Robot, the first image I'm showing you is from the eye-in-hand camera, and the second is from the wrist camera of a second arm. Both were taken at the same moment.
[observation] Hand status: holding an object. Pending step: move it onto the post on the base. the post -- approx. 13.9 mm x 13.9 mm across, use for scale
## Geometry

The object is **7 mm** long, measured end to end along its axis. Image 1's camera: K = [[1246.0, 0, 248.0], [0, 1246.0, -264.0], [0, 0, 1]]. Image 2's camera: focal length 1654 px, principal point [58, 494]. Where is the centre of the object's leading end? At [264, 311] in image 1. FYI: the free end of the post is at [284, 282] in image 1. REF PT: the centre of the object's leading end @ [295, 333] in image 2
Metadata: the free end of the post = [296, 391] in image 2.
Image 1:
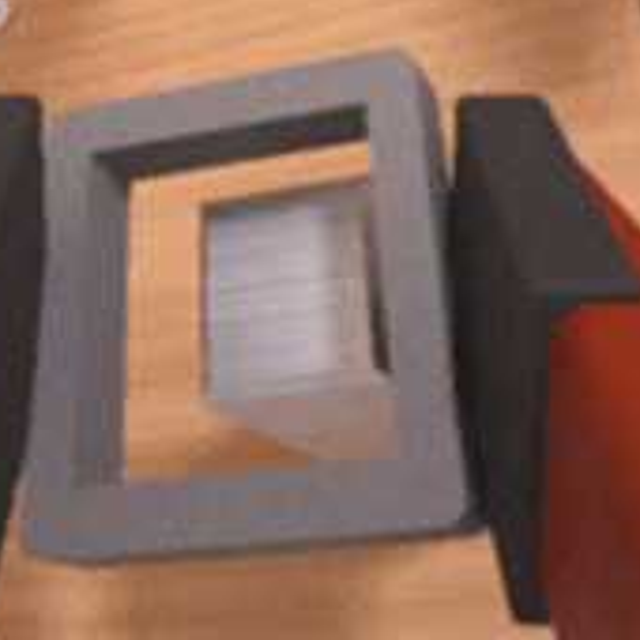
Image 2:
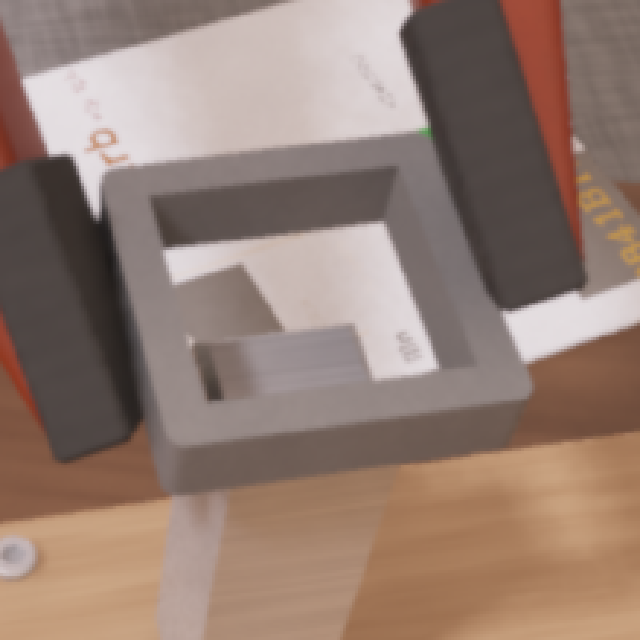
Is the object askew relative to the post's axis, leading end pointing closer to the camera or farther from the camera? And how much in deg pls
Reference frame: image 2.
0 deg
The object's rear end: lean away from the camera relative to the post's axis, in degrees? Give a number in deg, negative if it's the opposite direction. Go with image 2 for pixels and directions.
0
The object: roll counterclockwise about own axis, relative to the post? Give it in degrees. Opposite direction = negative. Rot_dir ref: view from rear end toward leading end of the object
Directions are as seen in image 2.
0
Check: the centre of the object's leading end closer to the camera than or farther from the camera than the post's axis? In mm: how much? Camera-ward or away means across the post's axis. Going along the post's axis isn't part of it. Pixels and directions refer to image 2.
Farther, 3 mm
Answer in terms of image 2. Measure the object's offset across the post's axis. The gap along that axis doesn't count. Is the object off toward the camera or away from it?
away
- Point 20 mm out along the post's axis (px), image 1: [165, 198]
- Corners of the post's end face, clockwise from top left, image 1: [206, 209], [357, 185], [372, 364], [208, 384]
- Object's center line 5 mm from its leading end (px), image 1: [236, 293]
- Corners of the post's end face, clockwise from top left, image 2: [208, 344], [347, 325], [388, 441], [242, 461]
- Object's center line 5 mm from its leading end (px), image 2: [304, 292]
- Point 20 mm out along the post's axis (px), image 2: [335, 222]
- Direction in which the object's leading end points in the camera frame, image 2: [-0.01, 0.54, 0.84]
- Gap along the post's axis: 4 mm
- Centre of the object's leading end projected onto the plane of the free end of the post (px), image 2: [288, 364]
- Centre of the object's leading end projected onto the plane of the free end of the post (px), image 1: [285, 325]
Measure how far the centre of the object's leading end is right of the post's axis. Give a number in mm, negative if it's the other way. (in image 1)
0
